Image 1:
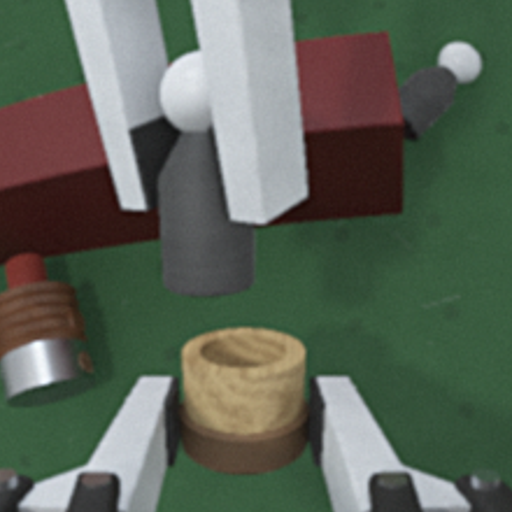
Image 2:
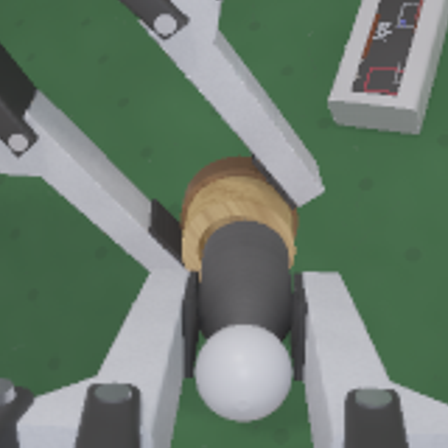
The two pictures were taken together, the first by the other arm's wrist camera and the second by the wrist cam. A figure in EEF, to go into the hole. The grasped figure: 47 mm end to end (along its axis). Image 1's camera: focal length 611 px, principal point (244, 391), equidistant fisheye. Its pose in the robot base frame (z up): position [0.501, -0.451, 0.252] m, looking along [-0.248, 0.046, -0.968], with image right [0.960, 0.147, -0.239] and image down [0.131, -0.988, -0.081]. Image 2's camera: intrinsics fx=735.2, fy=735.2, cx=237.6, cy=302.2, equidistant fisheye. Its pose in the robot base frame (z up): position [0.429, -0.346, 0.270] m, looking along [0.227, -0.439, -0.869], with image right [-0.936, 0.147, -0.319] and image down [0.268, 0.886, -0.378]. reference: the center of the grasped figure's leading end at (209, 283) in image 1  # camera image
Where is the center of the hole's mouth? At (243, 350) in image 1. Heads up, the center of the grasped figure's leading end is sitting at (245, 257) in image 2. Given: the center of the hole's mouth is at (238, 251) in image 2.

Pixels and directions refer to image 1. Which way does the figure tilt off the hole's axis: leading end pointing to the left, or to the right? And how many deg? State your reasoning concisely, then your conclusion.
Leading end at (209, 283)
30 mm back along its center line: (205, 137)
If it were straight, that would be at (205, 137)
The difference has a component of 0.0 px to the left
At about 5.2 px/mm, that's 0.0 / 5.2 = 0.0 mm
Its tail end leans asin(0.0 / 30) = 0° that way
Final answer: 0°

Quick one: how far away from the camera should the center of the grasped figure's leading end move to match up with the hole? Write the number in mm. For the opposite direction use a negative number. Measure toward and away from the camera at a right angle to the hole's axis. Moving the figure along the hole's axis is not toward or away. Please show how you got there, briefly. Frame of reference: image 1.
Image 1: leading end at (209, 283), hole at (243, 350)
Image 2: leading end at (245, 257), hole at (238, 251)
Let g be the gap along the axis, d the offset away from image 1's camera, and s the offset to the right in image 1
s ≈ -7.0 mm
In image 1 it looks 13.7 mm out along the axis: 0.92 g + 0.39 d + 0.01 s = 13.7
In image 2 it looks 1.7 mm across the axis (right is positive): 0.65 d - 0.76 s = 1.7
Solving: g = 17.3 mm, d = -5.6 mm
Final answer: 5.6
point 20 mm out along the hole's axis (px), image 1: (242, 263)
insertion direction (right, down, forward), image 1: [0.01, 0.89, 0.45]
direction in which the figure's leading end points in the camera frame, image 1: [0.01, 0.89, 0.45]
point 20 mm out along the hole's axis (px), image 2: (236, 298)
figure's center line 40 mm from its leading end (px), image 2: (243, 378)
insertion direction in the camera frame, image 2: [0.02, -0.57, 0.82]
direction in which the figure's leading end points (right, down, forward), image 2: [0.02, -0.57, 0.82]
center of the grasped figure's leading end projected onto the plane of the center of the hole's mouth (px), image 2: (246, 219)
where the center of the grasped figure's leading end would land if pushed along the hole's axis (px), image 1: (211, 361)

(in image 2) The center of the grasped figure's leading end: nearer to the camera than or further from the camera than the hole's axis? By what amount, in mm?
nearer, 8.8 mm

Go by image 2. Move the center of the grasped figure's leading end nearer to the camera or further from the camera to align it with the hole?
further
